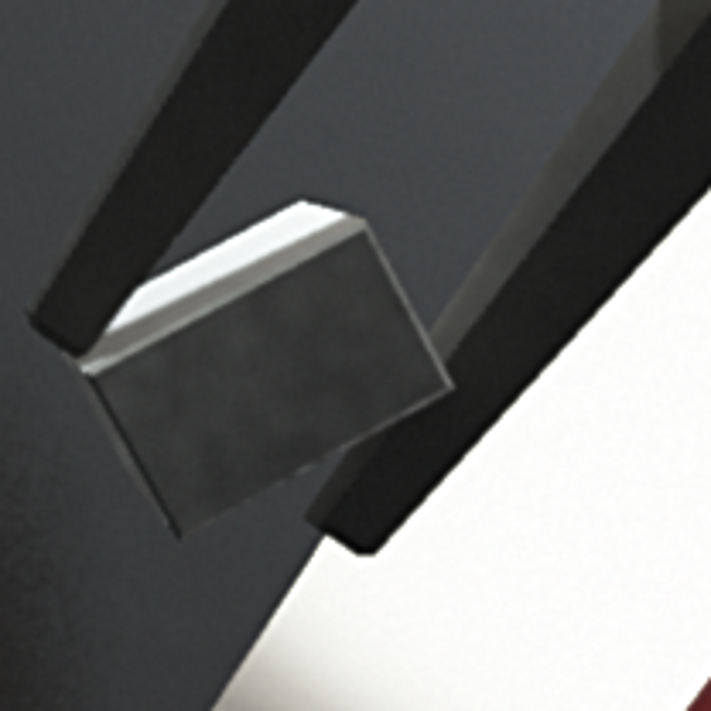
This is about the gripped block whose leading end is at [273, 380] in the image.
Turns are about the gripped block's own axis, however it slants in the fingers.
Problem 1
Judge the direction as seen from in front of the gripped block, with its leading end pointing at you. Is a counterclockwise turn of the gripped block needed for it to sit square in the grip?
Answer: Yes
